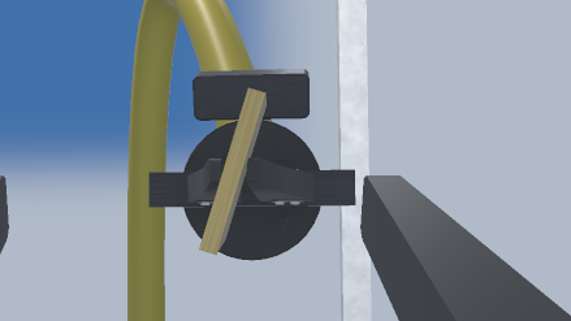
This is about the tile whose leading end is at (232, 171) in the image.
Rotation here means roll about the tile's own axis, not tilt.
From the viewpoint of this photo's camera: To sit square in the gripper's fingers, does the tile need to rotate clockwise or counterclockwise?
Counterclockwise
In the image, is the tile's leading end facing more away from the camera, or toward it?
Toward
